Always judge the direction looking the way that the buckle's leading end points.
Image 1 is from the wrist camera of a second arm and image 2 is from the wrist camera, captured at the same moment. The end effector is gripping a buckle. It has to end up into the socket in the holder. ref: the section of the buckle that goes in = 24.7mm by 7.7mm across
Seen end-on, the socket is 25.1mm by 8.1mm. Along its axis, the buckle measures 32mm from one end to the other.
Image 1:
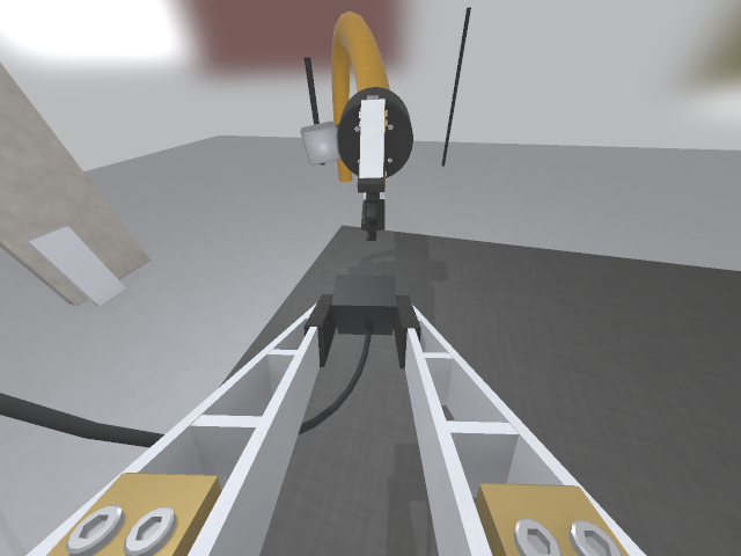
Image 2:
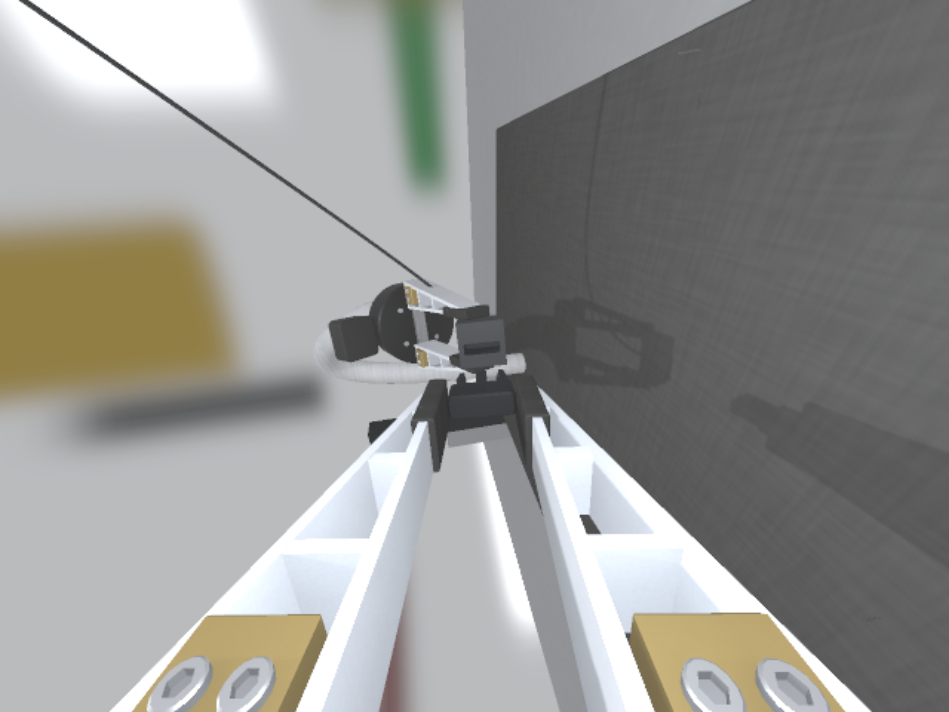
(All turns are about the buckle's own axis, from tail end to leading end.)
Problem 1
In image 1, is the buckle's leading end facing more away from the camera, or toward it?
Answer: toward
